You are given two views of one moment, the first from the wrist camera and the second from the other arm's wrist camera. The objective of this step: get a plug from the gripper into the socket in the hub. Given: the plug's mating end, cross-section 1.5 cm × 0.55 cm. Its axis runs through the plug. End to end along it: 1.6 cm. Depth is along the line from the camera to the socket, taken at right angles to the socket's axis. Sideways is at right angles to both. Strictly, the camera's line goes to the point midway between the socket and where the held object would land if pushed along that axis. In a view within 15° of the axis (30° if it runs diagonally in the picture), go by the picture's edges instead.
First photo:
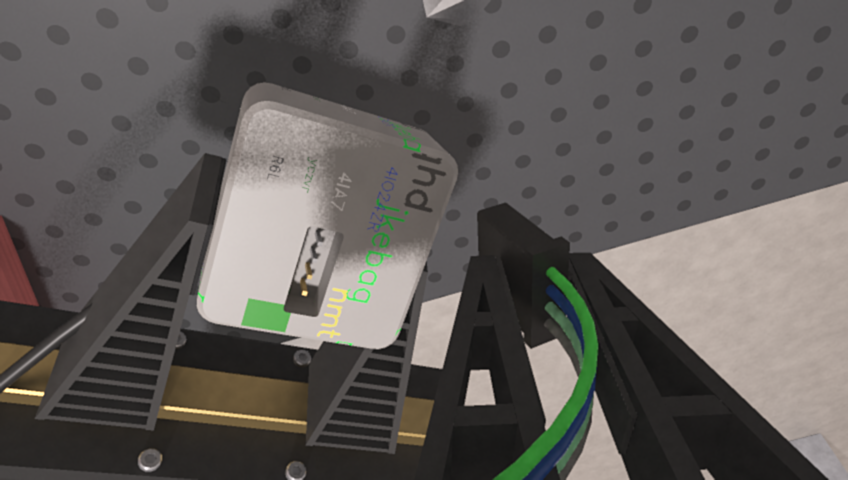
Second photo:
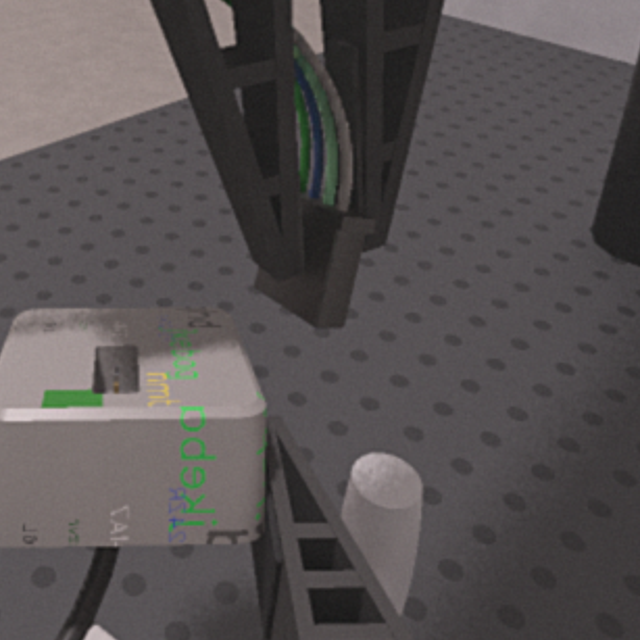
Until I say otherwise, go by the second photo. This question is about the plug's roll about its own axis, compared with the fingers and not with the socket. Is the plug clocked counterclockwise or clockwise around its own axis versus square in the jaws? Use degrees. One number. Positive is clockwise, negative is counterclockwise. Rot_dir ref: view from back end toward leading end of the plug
-5
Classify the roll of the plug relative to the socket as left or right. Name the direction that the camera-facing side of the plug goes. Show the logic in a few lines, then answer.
Across its leading end, its midline runs from (281, 307) to (311, 307)
Matched to the socket, that would run from (278, 303) to (315, 310)
So it's rolled about 27° right
Final answer: right
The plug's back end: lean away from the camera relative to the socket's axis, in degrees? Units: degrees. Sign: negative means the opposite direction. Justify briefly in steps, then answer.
If it were straight, the plug would be seen about 72° from end-on
It's seen about 73° from end-on
Its back end leans 73 - 72 = 1° farther from the camera, so its leading end points closer to the camera
Final answer: 1
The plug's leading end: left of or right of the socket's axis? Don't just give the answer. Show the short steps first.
Leading end at (296, 307), socket at (116, 367)
Gap along the axis ≈ 3.5 mm
Pushed straight in, it lands at (296, 331)
Its miss has a component of 179.2 px right
Scale that way ≈ 7.35 px/mm
Offset = 179.2 / 7.35 = 24.4 mm
Final answer: right
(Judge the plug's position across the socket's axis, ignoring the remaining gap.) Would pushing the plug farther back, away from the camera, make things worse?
Yes
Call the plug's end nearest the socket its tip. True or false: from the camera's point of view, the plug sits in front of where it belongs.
False
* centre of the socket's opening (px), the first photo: (313, 273)
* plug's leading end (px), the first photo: (492, 246)
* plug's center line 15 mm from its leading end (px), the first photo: (545, 294)
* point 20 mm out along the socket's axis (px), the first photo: (327, 341)
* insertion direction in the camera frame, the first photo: [-0.25, -0.40, 0.88]
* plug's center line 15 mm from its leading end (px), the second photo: (319, 207)
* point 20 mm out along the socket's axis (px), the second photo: (116, 214)
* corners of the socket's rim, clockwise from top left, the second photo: (95, 345), (138, 345), (140, 393), (91, 394)
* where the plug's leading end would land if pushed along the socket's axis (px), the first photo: (484, 237)
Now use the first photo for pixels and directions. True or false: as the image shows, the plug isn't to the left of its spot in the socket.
True
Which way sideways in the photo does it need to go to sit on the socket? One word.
left
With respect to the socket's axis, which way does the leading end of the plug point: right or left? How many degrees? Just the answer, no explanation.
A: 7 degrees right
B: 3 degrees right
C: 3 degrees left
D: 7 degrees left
D
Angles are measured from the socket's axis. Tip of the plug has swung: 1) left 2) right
1
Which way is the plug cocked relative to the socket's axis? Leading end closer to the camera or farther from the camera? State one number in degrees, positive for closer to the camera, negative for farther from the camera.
9
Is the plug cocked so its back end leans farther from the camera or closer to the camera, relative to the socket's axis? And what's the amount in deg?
farther, 9 degrees
